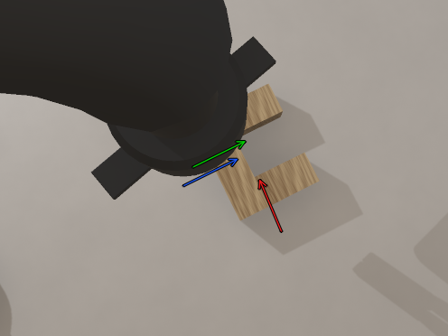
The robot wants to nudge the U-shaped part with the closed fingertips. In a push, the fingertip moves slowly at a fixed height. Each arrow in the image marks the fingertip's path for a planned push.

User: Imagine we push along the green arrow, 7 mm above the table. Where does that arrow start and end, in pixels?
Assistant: From (193, 167) to (244, 141)

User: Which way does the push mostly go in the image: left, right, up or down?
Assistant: right

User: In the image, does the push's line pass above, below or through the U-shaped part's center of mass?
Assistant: Above it

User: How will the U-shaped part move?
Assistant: It slides, and turns clockwise by about 25° (seen from above).
